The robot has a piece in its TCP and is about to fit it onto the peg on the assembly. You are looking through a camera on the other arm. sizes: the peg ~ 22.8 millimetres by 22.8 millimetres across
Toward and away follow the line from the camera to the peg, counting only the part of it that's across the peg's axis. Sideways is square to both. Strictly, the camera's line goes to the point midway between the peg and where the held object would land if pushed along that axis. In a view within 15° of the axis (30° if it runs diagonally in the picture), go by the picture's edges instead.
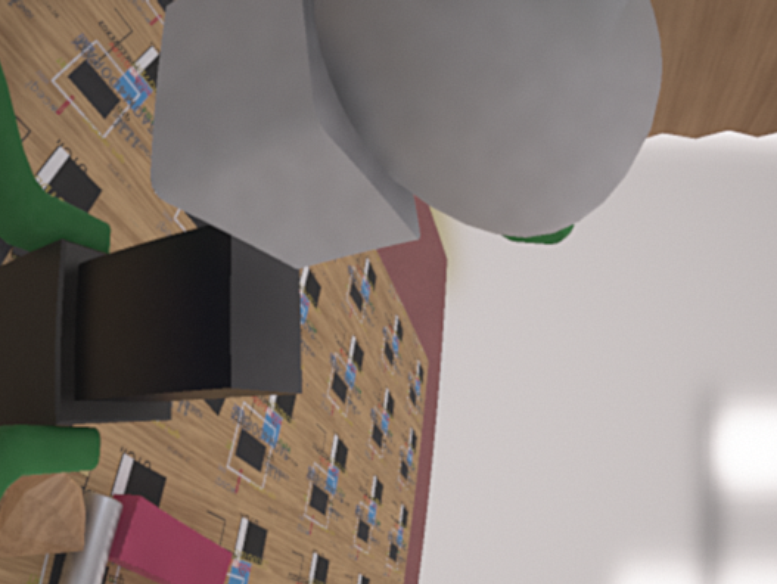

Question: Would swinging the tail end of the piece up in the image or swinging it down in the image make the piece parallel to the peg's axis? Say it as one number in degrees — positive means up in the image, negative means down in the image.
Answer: -7
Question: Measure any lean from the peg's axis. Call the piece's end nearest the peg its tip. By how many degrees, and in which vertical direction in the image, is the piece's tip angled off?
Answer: 7° down
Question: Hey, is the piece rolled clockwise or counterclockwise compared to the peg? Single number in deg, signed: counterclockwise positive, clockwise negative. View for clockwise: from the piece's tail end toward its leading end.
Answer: -2
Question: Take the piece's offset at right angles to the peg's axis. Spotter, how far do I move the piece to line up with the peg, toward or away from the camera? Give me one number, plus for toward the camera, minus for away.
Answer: -9.8 mm
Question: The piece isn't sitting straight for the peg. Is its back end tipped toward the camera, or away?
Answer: Toward
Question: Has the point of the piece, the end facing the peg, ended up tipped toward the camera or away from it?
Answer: Away from it
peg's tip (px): (270, 315)
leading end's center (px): (235, 138)
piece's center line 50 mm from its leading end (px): (664, 34)
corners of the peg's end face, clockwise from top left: (232, 219), (299, 263), (302, 393), (231, 388)
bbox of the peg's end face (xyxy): [231, 219, 302, 393]
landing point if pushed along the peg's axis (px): (203, 148)
